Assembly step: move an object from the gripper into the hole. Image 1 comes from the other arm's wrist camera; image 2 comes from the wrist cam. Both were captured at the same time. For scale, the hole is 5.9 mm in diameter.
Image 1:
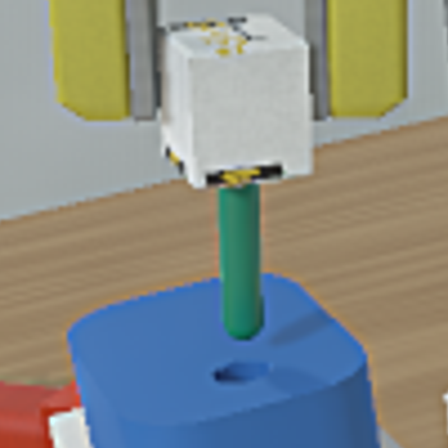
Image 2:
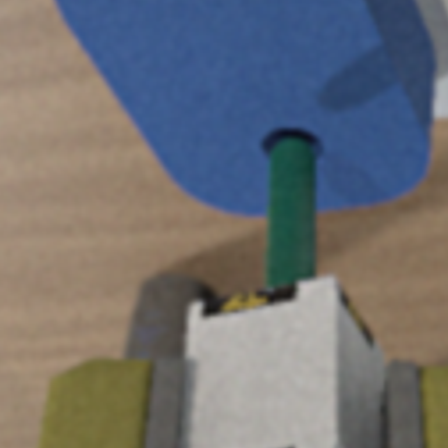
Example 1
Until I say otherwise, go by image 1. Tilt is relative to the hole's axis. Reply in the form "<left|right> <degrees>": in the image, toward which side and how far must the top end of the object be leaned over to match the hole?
left 6.9
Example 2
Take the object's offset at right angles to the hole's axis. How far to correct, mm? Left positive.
1 mm
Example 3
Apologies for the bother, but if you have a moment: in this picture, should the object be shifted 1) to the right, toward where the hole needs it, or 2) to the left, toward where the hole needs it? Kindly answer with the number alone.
2
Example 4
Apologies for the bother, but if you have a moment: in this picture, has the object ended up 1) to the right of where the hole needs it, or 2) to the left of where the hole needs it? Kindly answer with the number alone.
1
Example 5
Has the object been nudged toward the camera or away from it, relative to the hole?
Away from it
